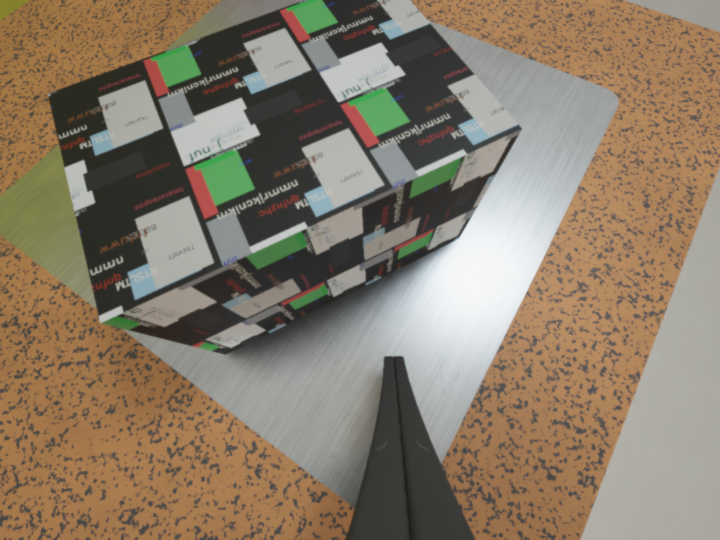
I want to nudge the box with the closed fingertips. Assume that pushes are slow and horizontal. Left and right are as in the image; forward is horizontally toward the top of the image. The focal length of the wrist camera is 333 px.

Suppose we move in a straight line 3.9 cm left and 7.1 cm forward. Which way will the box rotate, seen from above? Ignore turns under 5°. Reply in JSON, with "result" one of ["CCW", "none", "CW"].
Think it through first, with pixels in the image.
The push goes from (393, 363) to (315, 226).
In the image, it goes mostly up.
The center of mass is at (297, 181). Projected to the push's height, it's at (307, 211).
The push's line passes through the center of mass.
Pushing up, through the center of mass, slides it with almost no turn.
Answer: {"result": "none"}
